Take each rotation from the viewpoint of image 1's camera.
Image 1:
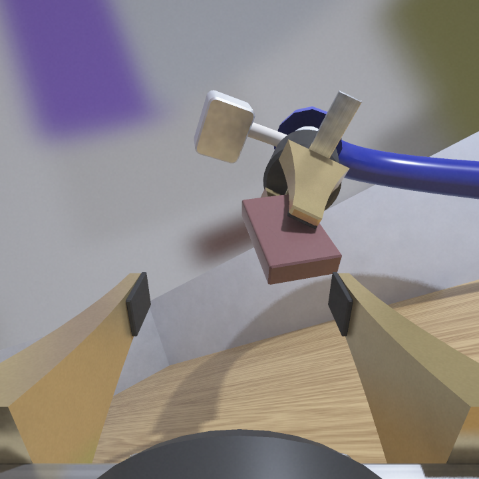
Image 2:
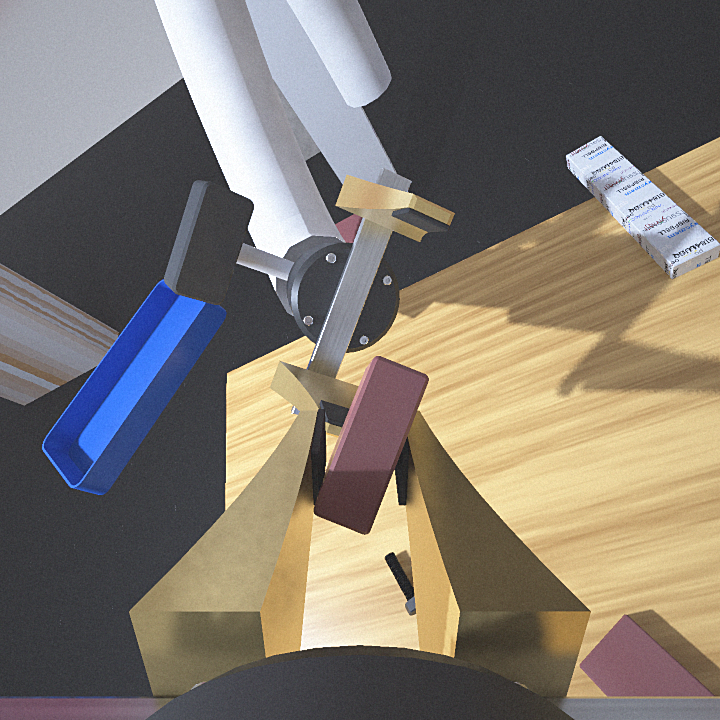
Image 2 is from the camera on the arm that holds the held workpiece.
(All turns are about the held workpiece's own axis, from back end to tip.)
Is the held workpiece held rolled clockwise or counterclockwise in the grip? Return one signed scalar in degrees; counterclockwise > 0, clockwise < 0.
22
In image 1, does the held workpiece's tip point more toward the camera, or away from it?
Toward
